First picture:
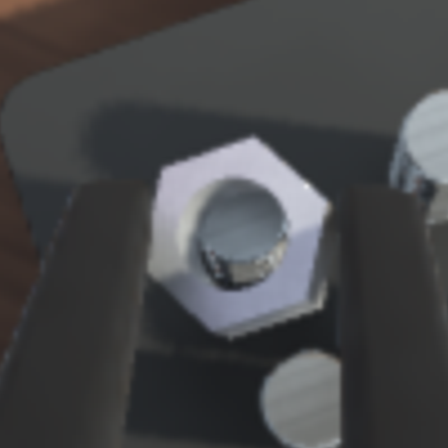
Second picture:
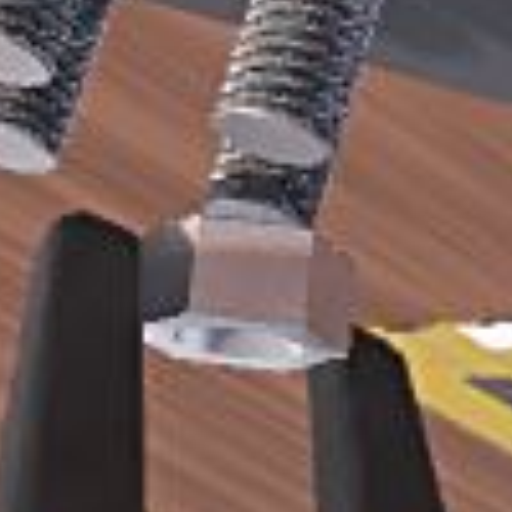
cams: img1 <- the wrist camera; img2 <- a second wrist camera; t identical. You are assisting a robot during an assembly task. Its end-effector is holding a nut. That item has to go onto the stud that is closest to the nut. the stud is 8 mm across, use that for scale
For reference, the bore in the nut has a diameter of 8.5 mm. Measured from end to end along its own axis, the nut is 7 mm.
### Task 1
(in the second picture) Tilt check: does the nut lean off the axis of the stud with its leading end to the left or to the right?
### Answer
left
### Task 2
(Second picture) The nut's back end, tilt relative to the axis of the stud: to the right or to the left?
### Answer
right
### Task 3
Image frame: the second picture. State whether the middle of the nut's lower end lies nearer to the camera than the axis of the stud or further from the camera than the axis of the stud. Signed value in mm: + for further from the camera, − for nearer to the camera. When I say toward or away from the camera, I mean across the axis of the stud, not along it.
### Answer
-3.2
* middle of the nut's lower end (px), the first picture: [252, 245]
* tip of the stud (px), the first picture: [240, 211]
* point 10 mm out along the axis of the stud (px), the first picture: [235, 191]
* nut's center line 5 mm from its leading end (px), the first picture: [238, 236]
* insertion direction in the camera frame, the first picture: [-0.13, 0.26, 0.96]
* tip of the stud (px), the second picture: [256, 223]
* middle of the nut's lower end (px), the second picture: [248, 244]
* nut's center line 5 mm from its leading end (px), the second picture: [240, 317]
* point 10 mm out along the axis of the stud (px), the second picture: [214, 358]
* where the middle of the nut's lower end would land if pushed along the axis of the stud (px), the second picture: [260, 207]
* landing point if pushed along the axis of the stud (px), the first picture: [253, 249]
